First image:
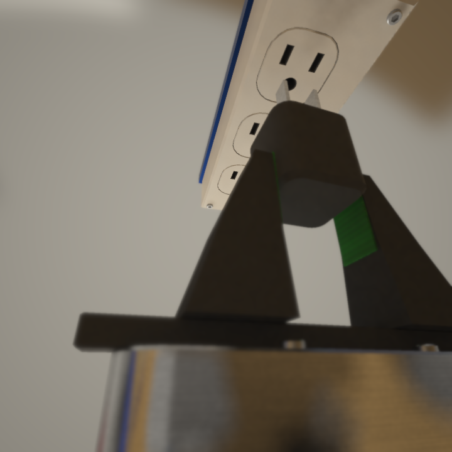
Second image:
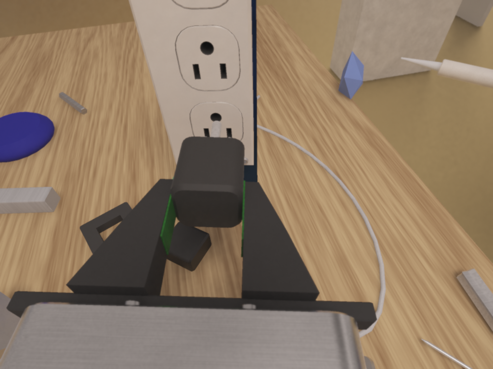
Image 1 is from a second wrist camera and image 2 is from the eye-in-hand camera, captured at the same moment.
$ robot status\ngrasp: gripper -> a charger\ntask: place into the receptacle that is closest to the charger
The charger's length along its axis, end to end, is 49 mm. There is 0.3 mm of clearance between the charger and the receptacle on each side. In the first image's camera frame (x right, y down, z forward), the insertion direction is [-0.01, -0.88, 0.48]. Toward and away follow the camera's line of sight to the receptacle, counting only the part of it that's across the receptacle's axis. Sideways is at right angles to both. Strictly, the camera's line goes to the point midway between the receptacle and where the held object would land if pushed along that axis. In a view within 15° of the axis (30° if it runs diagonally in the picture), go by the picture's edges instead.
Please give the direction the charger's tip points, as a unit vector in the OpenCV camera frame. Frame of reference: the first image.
[-0.01, -0.88, 0.48]
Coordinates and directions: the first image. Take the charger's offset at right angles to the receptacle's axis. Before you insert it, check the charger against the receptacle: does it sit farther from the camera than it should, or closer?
Farther
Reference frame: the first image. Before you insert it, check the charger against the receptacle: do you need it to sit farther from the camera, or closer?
Closer
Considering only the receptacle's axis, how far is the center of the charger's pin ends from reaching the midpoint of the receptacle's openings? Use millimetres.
12.7 mm
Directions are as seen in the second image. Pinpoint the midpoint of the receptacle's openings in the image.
[217, 126]
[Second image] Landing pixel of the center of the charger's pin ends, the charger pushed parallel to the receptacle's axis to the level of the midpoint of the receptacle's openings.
[219, 118]
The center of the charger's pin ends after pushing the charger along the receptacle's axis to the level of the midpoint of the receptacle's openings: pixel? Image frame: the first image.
[285, 82]
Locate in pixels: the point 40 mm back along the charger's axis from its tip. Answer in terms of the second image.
[209, 193]
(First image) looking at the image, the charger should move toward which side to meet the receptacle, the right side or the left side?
the right side
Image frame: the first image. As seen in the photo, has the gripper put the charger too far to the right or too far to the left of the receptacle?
It has put it too far to the left.
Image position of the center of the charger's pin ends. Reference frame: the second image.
[217, 133]
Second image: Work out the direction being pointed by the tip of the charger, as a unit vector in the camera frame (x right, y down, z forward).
[0.02, -0.75, 0.66]
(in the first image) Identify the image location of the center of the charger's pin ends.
[289, 102]
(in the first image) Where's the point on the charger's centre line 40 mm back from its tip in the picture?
[303, 183]
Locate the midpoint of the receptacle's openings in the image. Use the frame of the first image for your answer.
[295, 71]
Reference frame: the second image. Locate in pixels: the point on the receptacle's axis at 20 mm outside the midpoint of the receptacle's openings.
[213, 150]
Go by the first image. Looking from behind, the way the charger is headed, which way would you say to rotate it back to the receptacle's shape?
Counterclockwise.
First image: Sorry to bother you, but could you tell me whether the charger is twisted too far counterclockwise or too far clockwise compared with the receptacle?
Clockwise
